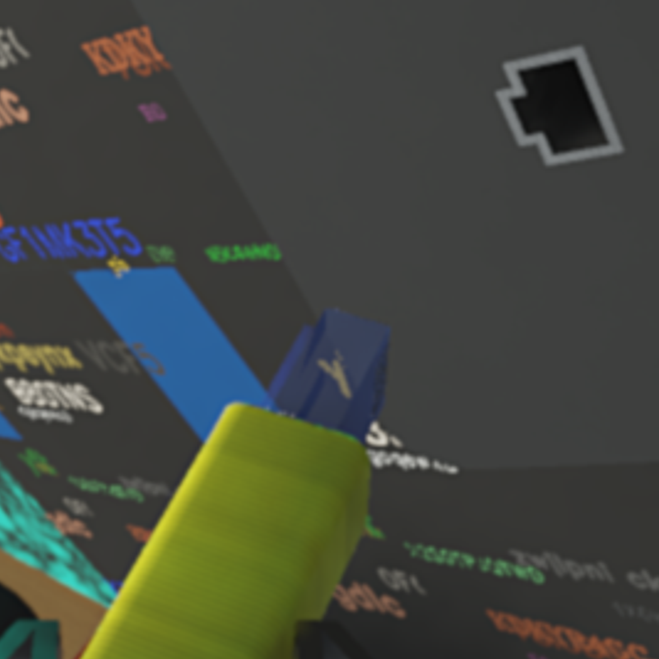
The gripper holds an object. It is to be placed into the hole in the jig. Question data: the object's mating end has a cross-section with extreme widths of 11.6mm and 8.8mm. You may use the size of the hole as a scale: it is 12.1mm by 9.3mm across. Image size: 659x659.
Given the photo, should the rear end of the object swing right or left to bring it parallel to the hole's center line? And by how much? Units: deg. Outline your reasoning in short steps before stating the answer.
Tip at [356, 355]
30 mm back along its center line: [234, 586]
If it were straight, that would be at [243, 588]
The difference has a component of 8.3 px left
At about 11.21 px/mm, that's 8.3 / 11.21 = 0.7 mm
Its rear end leans asin(0.7 / 30) = 1° that way, so its tip points right
Final answer: right, 1 degree

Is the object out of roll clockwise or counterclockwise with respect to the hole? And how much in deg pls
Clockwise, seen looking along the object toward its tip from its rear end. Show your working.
Across its tip, its midline runs from [315, 342] to [398, 367]
Matched to the hole, that would run from [320, 357] to [394, 352]
So it's rolled about 28° clockwise
Final answer: clockwise, 28 degrees

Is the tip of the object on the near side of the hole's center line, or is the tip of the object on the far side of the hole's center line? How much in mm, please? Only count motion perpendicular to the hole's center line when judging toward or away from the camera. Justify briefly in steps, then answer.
Tip at [356, 355], hole at [563, 107]
Gap along the axis ≈ 42.8 mm
Pushed straight in, it lands at [481, 99]
Its miss has a component of 23.9 px to the far side
Scale that way ≈ 7.1 px/mm
Offset = 23.9 / 7.1 = 3.4 mm
Final answer: far side, 3.4 mm

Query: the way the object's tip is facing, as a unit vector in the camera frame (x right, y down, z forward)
[0.43, -0.73, 0.53]

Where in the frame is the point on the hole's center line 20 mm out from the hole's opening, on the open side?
[514, 221]

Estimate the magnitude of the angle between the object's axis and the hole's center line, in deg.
2 degrees
